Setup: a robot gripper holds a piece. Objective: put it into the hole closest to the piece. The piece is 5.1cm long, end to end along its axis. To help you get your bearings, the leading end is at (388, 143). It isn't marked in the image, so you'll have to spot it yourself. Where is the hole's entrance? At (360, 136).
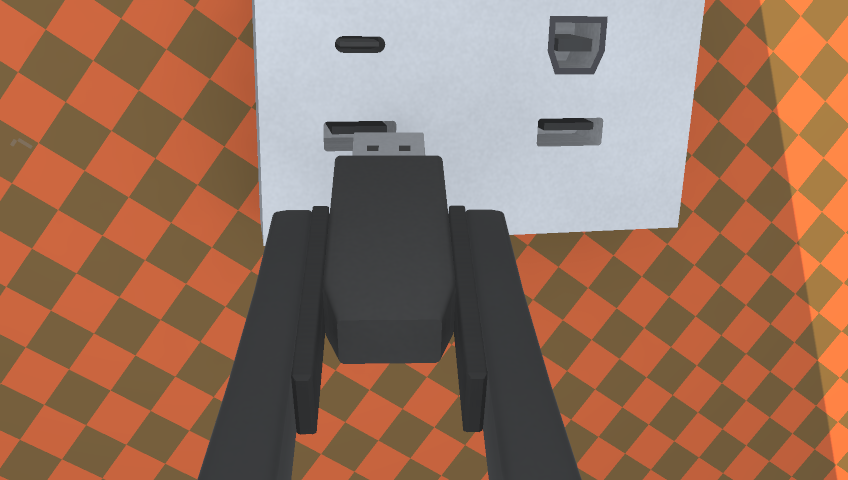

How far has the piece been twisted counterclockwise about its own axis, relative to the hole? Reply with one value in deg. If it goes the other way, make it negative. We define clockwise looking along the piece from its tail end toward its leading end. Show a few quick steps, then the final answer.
Across its leading end, its midline runs from (354, 143) to (423, 143)
Matched to the hole, that would run from (354, 141) to (423, 144)
So it's rolled about 2° counterclockwise
Answer: 2
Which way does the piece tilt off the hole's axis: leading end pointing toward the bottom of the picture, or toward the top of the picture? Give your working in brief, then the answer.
Leading end at (388, 143)
50 mm back along its center line: (389, 338)
If it were straight, that would be at (462, 227)
The difference has a component of 114.6 px toward the bottom of the picture
At about 7.64 px/mm, that's 114.6 / 7.64 = 15.0 mm
Its tail end leans asin(15.0 / 50) = 17° that way, so its leading end points toward the top of the picture
Answer: up
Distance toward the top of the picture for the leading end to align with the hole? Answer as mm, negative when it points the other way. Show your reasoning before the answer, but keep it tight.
Leading end at (388, 143), hole at (360, 136)
Gap along the axis ≈ 1.7 mm
Pushed straight in, it lands at (387, 141)
Its miss has a component of 6.4 px toward the bottom of the picture
Scale that way ≈ 5.67 px/mm
Offset = 6.4 / 5.67 = 1.1 mm
Answer: 1.1
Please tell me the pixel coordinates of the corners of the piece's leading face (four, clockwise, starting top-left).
(353, 131), (423, 131), (423, 154), (354, 154)
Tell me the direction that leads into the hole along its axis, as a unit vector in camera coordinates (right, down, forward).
[-0.22, -0.31, 0.93]
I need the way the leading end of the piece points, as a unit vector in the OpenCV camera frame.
[-0.04, -0.59, 0.81]
